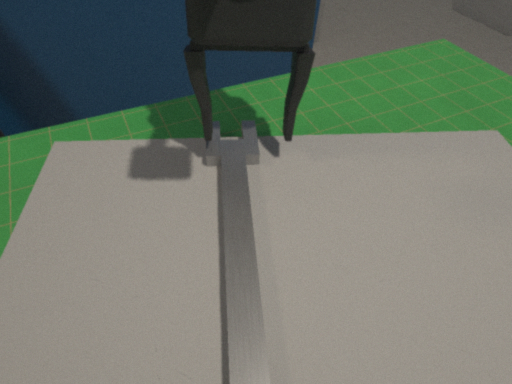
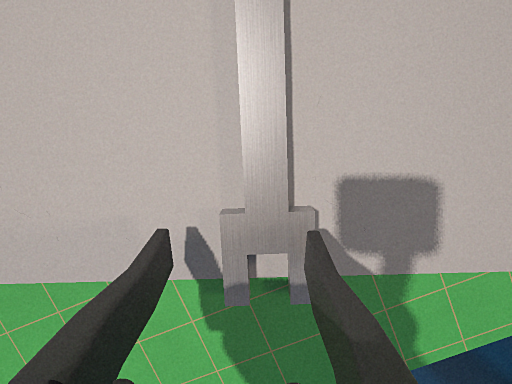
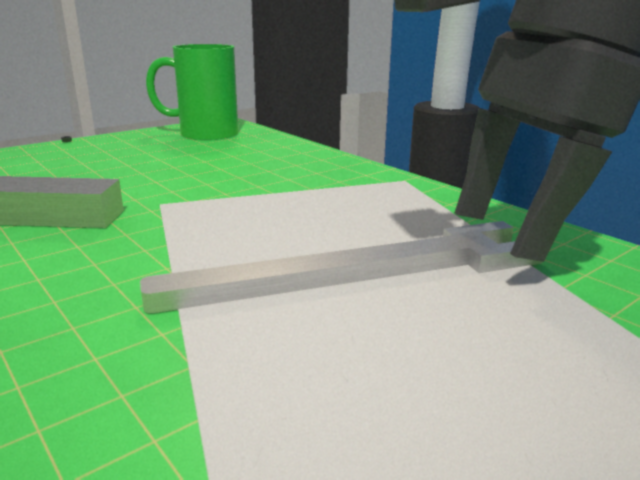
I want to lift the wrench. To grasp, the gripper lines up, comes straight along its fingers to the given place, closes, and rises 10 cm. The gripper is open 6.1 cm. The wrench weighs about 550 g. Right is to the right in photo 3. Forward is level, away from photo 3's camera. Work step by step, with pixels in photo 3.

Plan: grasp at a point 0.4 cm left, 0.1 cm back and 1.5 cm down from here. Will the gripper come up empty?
Open fingertips: (462, 239) and (513, 279)
Their height above the table: 0.5 cm
Way in: a finger hits the wrench at (477, 225).
Answer: Yes.
